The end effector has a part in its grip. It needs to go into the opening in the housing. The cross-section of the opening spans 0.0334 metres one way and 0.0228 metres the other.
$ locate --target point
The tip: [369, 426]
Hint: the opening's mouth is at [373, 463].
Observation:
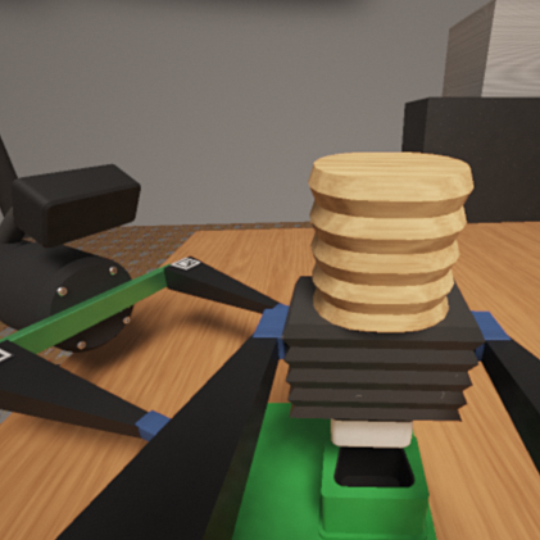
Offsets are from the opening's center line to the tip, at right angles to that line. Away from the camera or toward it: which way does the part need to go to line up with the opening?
away

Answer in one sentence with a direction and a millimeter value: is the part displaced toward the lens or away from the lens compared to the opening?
It is displaced 5 mm toward the lens.

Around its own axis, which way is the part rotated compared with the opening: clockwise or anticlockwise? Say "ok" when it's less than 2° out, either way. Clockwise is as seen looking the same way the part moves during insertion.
ok

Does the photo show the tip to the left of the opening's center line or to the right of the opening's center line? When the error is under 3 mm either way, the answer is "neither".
neither

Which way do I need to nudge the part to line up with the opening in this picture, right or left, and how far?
Right, 2 mm

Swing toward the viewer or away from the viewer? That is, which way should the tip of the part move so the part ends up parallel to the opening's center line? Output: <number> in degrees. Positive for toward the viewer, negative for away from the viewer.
6.1

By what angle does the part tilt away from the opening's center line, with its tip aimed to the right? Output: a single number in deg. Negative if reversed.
-1.2
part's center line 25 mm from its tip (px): [372, 381]
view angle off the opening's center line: 39.9°
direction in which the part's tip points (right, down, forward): [0.00, 0.84, 0.54]
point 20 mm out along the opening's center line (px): [374, 430]

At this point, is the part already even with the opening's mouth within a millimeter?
no
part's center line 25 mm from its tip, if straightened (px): [371, 376]
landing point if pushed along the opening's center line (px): [367, 472]
